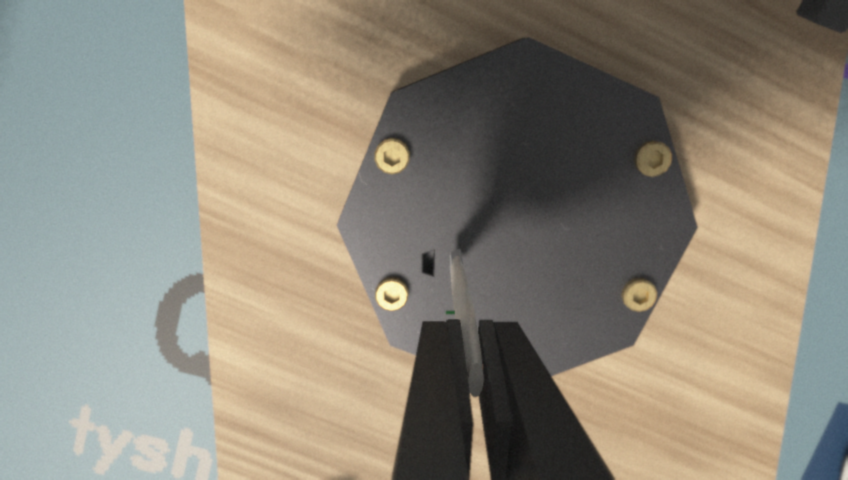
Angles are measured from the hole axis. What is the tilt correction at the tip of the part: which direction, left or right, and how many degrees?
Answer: Left, 2°

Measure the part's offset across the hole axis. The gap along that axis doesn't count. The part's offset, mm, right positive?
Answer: 5 mm

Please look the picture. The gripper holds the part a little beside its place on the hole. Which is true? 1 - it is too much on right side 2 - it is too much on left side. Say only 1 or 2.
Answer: 1

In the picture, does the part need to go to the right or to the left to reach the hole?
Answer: It needs to go to the left.

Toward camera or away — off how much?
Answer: 1 mm toward the camera.

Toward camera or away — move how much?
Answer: 1 mm away from the camera.

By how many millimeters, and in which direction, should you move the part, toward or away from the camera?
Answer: 1 mm away from the camera

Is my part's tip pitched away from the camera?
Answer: No.

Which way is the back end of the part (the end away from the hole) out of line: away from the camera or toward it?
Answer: Away from the camera

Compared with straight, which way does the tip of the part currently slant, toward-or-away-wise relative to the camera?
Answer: Toward the camera
